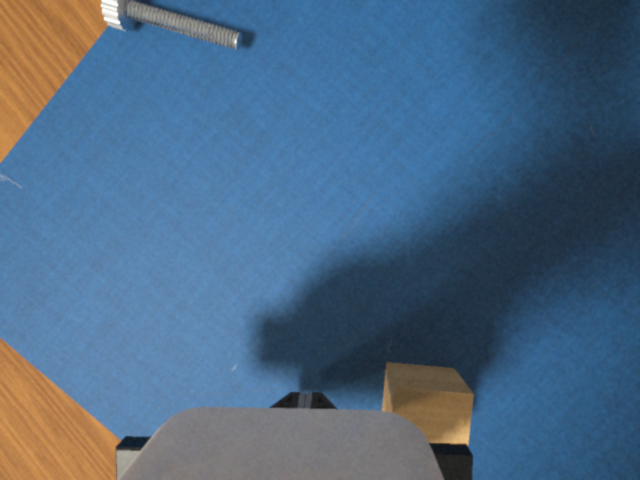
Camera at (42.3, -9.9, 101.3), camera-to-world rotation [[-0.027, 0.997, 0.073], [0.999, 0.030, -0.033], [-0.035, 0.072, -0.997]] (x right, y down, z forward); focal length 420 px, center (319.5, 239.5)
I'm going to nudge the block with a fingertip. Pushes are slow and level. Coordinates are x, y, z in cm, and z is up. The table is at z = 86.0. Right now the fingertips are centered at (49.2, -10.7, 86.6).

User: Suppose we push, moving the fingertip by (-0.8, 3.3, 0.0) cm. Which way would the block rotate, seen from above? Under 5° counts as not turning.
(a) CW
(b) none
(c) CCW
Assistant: a
